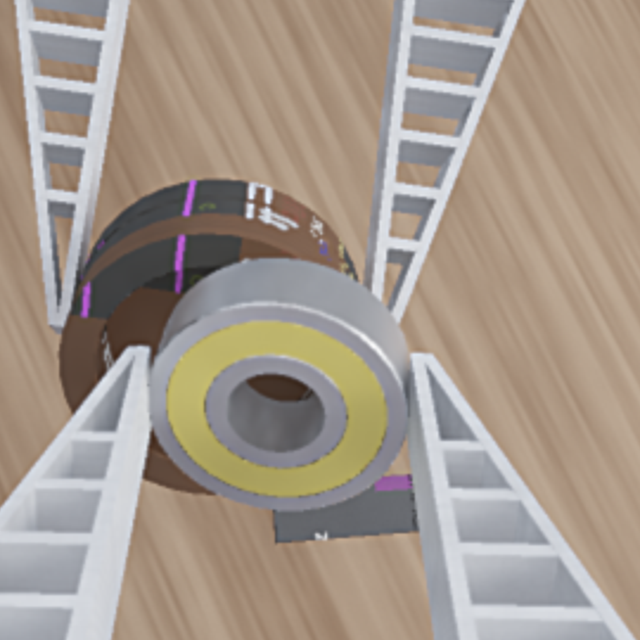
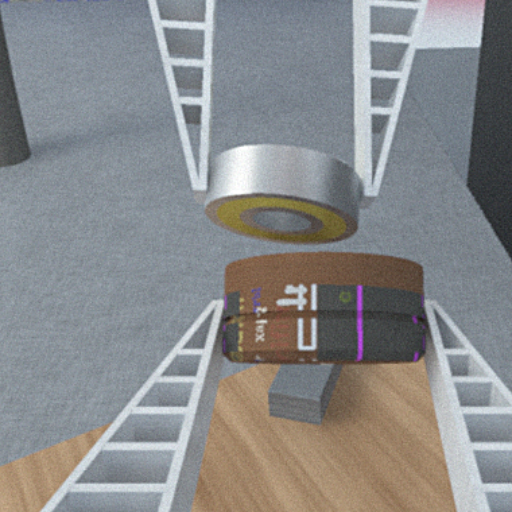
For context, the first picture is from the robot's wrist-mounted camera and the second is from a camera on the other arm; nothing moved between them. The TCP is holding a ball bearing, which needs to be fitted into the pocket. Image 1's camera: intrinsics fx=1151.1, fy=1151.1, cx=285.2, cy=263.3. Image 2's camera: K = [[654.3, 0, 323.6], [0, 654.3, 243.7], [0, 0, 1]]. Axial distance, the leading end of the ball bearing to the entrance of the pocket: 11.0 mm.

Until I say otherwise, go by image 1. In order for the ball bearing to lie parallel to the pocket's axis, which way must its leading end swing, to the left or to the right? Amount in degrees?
Left, 6°
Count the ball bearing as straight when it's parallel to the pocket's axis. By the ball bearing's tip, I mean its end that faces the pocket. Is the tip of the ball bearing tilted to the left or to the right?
The tip is tilted to the right.
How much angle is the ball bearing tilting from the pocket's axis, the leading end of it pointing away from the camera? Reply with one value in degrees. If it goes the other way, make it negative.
-4
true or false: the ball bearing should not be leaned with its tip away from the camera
false
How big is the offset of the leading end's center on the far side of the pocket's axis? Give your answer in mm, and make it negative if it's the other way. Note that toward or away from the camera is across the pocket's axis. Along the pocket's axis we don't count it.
-10
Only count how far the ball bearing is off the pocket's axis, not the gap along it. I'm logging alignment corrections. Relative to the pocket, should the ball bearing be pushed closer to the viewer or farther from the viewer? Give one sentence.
It should be pushed farther from the viewer.
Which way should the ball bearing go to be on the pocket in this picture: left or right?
left
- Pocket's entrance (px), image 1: (213, 372)
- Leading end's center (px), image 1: (285, 364)
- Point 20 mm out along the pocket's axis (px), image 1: (204, 443)
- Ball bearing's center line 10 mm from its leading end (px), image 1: (277, 404)
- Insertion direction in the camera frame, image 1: [0.01, -0.46, 0.89]
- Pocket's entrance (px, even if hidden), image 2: (324, 270)
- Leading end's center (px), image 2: (281, 221)
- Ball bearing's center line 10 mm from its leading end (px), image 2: (286, 185)
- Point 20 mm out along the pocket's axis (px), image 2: (324, 198)
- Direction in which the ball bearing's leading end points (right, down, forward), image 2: [-0.09, 0.95, -0.29]
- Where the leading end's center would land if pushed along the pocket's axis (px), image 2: (281, 263)
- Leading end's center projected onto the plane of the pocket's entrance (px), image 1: (285, 329)
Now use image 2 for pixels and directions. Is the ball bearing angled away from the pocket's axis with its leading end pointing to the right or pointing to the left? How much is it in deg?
Left, 5°
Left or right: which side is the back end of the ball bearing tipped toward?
Right
